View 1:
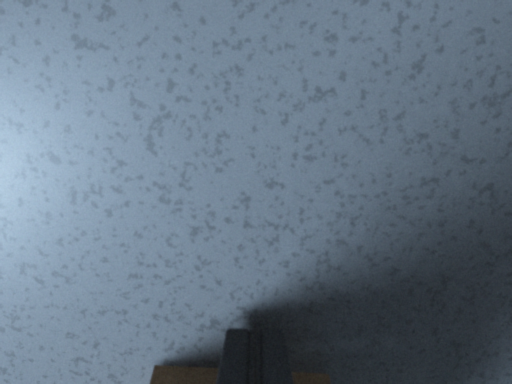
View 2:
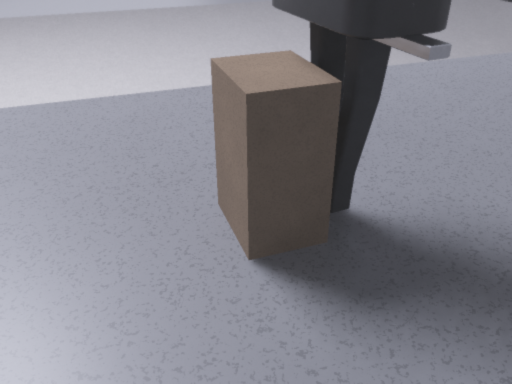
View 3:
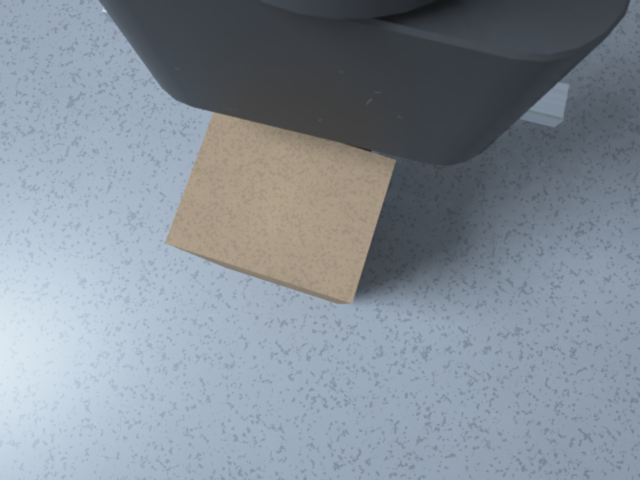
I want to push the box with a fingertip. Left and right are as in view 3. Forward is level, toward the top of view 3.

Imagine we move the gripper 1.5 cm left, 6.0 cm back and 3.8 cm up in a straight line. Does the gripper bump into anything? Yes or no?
Yes
